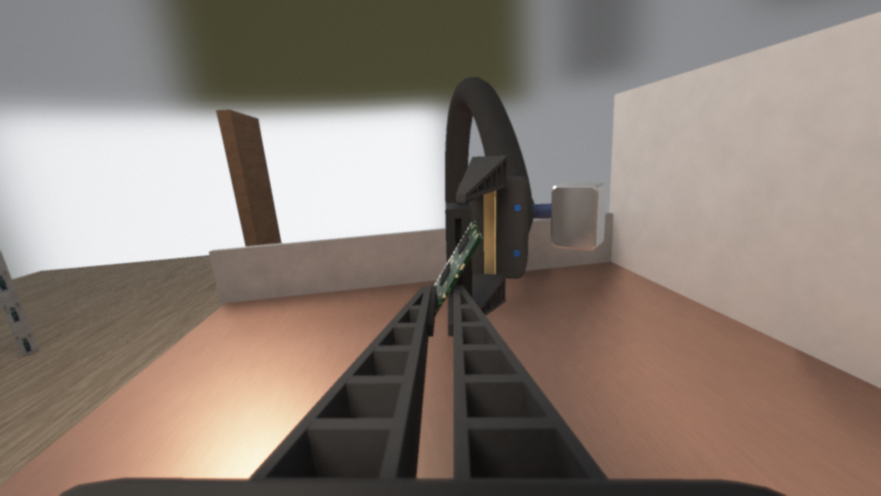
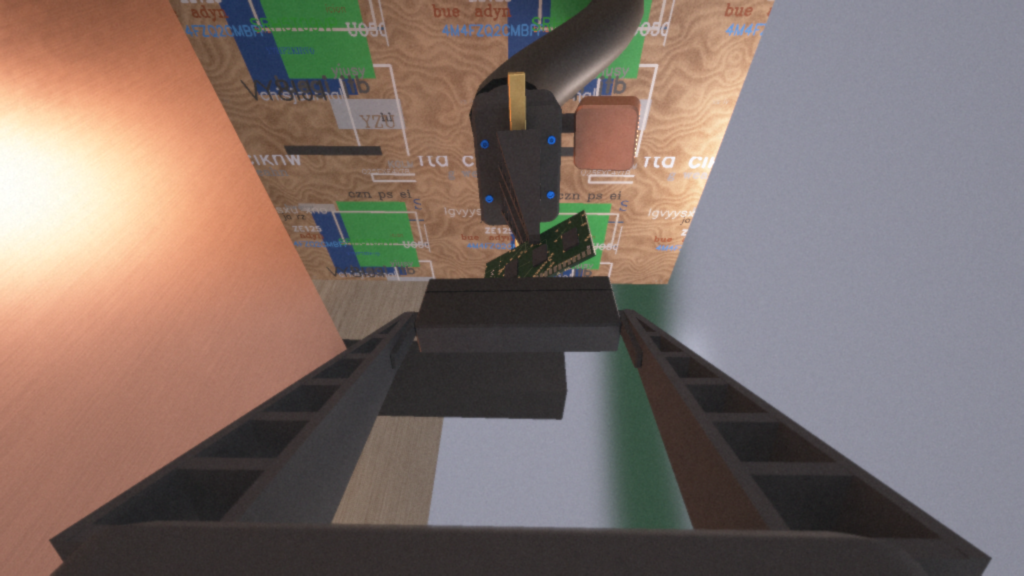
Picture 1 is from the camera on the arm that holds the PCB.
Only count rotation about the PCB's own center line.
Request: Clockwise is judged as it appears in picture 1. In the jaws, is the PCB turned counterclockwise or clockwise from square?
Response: Clockwise
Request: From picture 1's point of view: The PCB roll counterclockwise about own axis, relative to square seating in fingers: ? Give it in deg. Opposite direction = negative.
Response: -31
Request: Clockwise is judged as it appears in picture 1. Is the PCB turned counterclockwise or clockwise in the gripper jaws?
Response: Clockwise
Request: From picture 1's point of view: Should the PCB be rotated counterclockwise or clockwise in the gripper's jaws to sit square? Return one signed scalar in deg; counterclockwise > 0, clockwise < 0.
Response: 31
